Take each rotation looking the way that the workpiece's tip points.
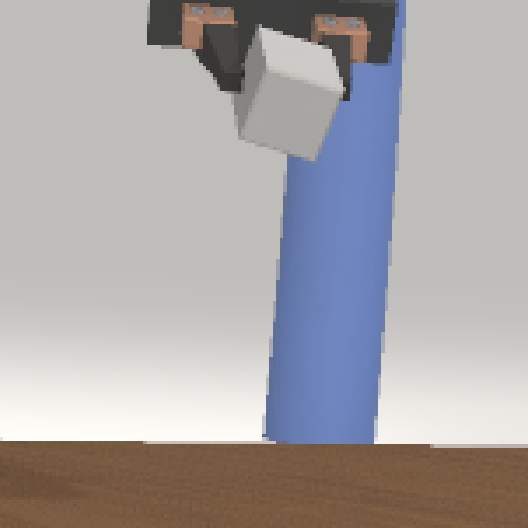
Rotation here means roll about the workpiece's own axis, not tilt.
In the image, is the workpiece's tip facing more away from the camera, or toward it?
Toward

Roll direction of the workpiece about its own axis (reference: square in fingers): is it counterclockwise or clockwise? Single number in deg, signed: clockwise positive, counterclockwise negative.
-14
